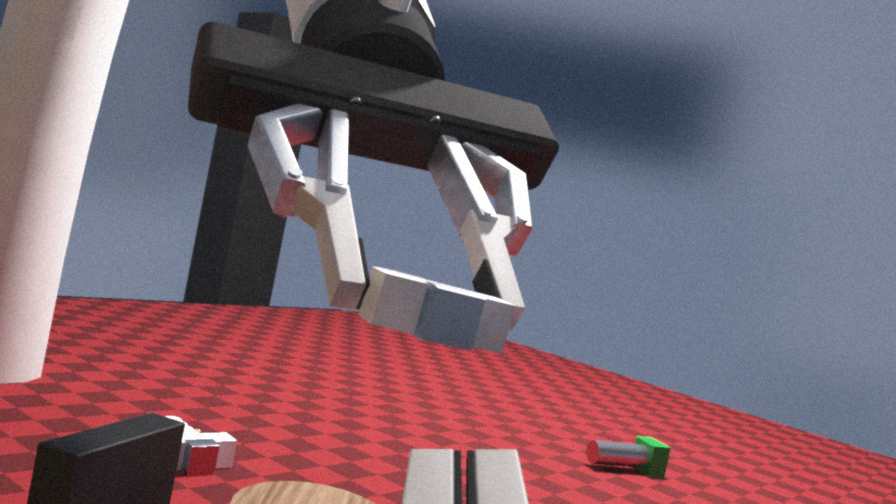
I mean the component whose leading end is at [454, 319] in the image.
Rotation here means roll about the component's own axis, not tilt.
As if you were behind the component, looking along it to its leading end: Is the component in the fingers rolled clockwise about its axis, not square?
no
